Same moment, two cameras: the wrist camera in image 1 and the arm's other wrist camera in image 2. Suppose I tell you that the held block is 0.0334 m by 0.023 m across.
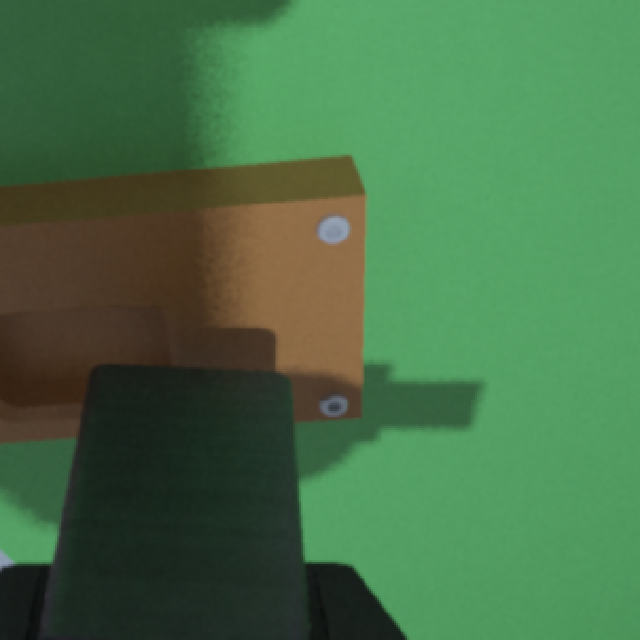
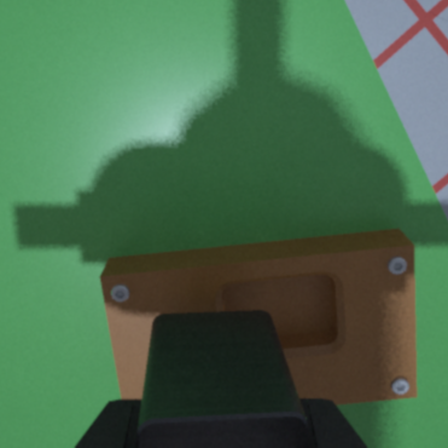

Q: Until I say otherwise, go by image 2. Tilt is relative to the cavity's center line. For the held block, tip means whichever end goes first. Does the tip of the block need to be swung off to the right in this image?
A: Yes.

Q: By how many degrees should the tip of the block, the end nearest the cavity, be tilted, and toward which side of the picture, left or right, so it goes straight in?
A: 3.9° to the right

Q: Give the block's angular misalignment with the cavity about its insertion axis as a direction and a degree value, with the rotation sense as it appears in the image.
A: clockwise 5.9 deg

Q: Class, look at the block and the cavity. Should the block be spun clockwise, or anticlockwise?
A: anticlockwise

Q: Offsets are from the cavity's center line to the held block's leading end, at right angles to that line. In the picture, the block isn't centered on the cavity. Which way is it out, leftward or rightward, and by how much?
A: Leftward, 20.8 mm

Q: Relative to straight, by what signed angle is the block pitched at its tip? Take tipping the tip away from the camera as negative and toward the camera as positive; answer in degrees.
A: -3.8°

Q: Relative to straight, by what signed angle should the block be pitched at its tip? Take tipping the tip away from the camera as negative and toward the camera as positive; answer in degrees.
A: +3.8°
